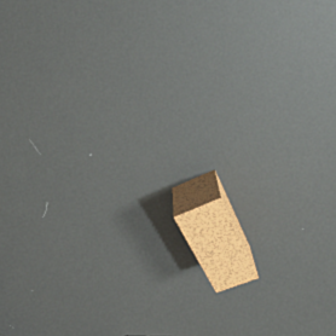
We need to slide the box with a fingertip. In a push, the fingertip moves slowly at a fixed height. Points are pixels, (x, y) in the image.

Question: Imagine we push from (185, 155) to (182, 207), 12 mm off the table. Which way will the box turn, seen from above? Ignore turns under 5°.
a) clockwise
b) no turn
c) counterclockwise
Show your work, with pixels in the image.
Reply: In the image, it goes mostly down.
The center of mass is at (215, 233). Projected to the push's height, it's at (214, 227).
The push's line passes left of the center of mass.
Pushing down, left of the center of mass, turns it counterclockwise.
Answer: c
